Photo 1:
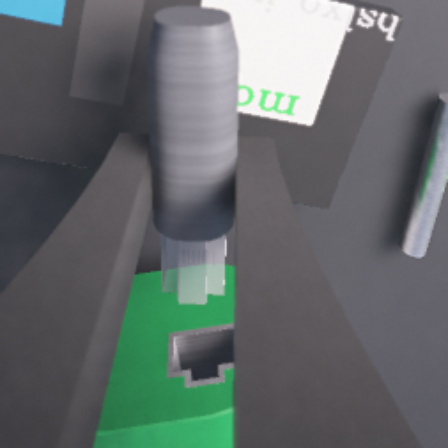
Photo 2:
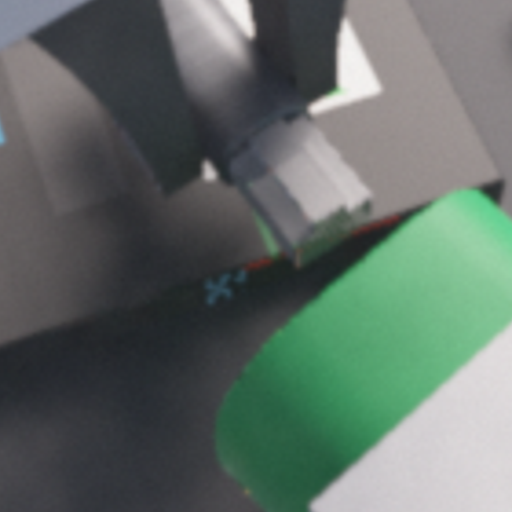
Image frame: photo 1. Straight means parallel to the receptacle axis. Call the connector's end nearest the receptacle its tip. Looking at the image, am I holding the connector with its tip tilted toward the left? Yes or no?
Yes
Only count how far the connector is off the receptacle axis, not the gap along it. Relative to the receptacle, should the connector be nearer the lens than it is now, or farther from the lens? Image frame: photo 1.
Nearer
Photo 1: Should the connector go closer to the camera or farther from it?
Closer
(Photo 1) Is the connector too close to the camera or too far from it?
Too far
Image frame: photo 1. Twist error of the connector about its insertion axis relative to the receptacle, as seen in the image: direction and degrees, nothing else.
clockwise 5°
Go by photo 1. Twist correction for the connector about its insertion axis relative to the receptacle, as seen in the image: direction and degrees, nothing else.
counterclockwise 5°
